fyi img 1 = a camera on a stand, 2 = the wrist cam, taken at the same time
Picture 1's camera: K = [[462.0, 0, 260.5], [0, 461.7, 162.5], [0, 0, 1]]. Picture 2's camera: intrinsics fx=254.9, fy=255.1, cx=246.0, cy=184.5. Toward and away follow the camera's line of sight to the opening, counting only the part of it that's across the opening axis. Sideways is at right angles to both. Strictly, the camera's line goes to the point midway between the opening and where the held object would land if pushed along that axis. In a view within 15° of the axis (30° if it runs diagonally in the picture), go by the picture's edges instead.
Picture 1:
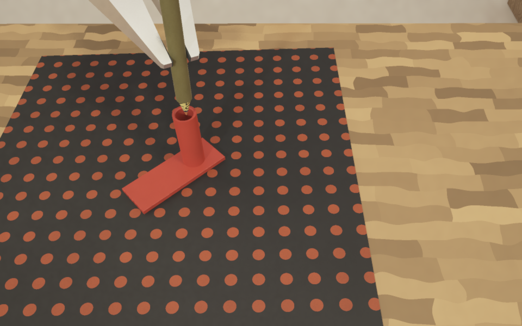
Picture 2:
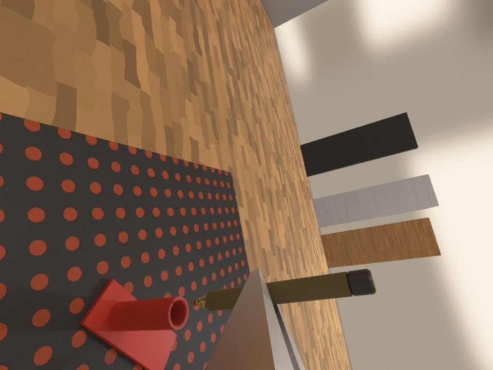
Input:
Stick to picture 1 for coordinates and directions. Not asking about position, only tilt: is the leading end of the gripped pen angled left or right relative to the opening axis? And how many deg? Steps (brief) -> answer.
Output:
Leading end at (186, 114)
50 mm back along its center line: (176, 50)
If it were straight, that would be at (173, 51)
The difference has a component of 3.6 px right
At about 1.73 px/mm, that's 3.6 / 1.73 = 2.1 mm
Its rear end leans asin(2.1 / 50) = 2° that way, so its leading end points left
Final answer: 2° left
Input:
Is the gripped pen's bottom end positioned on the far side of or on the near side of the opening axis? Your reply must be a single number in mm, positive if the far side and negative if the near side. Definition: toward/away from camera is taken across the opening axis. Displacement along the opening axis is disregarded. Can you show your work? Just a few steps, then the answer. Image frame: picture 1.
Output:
Picture 1: leading end at (186, 114), opening at (184, 113)
Picture 2: leading end at (190, 303), opening at (179, 312)
Let g be the gap along the axis, d the offset away from picture 1's camera, and s the offset to the right in picture 1
s ≈ 1.4 mm
In picture 1 it looks -0.9 mm out along the axis: 0.74 g + 0.67 d = -0.9
In picture 2 it looks 6.2 mm out along the axis: 0.76 g - 0.55 d - 0.34 s = 6.2
Solving: g = 4.3 mm, d = -6.1 mm
Final answer: -6.1
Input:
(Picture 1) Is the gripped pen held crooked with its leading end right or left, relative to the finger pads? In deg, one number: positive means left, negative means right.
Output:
-3
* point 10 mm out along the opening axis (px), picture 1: (181, 102)
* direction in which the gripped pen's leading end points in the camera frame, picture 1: [-0.01, 0.66, 0.75]
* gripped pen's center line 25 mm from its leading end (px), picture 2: (227, 298)
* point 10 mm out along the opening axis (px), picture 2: (193, 311)
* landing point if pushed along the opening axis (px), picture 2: (184, 303)
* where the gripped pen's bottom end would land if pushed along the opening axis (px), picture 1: (187, 119)
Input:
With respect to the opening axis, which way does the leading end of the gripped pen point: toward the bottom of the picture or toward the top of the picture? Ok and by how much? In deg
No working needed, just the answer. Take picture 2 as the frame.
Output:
2° down
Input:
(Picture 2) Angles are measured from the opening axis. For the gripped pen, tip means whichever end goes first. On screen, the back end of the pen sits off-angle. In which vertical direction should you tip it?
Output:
Down
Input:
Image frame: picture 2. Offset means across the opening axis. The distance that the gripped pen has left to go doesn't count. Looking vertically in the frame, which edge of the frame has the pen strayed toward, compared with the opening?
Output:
The top edge
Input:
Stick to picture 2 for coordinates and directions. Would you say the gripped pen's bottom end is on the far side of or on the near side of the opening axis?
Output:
far side
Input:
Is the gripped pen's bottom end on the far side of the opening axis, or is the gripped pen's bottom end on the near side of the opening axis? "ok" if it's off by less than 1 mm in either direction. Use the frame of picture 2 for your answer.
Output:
far side
